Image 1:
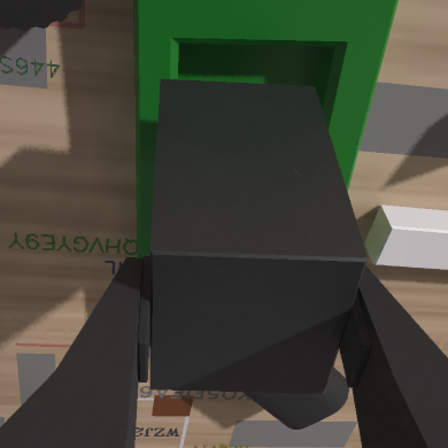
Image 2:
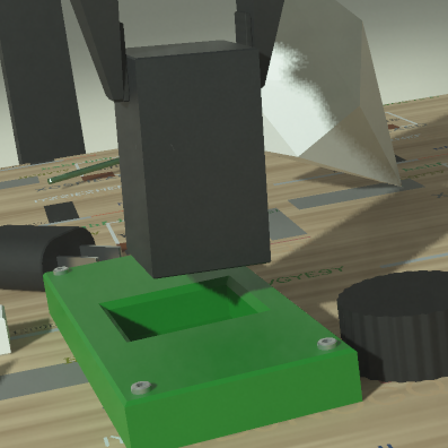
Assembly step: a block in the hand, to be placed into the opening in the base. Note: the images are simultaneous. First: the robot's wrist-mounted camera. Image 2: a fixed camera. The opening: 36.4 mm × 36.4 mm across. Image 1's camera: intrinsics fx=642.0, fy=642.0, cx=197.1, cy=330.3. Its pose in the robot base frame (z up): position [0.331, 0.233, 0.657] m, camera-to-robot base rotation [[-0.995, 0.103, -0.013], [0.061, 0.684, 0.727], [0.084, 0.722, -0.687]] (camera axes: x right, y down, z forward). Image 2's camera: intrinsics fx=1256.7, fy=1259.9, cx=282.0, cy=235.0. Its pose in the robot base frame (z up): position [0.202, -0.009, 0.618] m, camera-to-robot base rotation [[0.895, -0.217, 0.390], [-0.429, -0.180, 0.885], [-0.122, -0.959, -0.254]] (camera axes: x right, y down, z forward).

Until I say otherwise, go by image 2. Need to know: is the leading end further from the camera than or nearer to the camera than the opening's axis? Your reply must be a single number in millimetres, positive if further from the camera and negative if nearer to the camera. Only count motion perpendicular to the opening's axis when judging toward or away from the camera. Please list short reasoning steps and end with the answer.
Image 2: leading end at (197, 257), opening at (181, 306)
Image 1: leading end at (230, 150), opening at (250, 122)
Let g be the gap along the axis, d the offset away from image 2's camera, and s the offset to the right in image 2
s ≈ 6.3 mm
In image 2 it looks 13.0 mm out along the axis: 0.95 g + 0.3 d = 13.0
In image 1 it looks 4.6 mm out along the axis: 0.5 g + 0.72 d - 0.48 s = 4.6
Solving: g = 13.2 mm, d = 1.4 mm
Answer: 1.4
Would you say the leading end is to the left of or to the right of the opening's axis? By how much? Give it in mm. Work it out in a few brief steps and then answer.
Leading end at (197, 257), opening at (181, 306)
Gap along the axis ≈ 13.2 mm
Pushed straight in, it lands at (203, 301)
Its miss has a component of 22.4 px to the right
Scale that way ≈ 3.53 px/mm
Offset = 22.4 / 3.53 = 6.3 mm
Answer: 6.3 mm right
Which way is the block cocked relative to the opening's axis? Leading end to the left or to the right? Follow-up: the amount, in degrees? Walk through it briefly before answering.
Leading end at (197, 257)
50 mm back along its center line: (184, 79)
If it were straight, that would be at (171, 81)
The difference has a component of 12.8 px to the right
At about 3.68 px/mm, that's 12.8 / 3.68 = 3.5 mm
Its back end leans asin(3.5 / 50) = 4° that way, so its leading end points to the left
Answer: 4° left
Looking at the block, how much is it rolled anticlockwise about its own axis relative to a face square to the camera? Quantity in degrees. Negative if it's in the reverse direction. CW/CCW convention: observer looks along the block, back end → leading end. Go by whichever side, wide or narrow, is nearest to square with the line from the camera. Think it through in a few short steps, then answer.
Across its leading end, its midline runs from (141, 265) to (251, 250)
Square to the camera, that would run from (139, 261) to (254, 253)
So it's rolled about 14° anticlockwise
Answer: 14
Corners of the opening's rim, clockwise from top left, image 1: (179, 46), (337, 50), (308, 185), (174, 185)
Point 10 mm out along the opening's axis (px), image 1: (256, 143)
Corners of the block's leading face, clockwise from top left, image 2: (128, 252), (235, 238), (269, 262), (154, 279)
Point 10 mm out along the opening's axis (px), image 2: (176, 272)
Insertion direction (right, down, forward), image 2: [0.12, 0.96, 0.25]
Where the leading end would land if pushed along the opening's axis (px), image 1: (224, 122)
